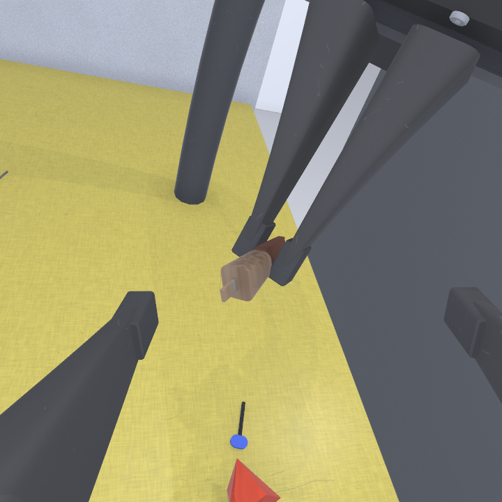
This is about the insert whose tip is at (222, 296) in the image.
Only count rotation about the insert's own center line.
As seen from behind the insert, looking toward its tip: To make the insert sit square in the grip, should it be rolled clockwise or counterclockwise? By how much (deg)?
Counterclockwise, 27°
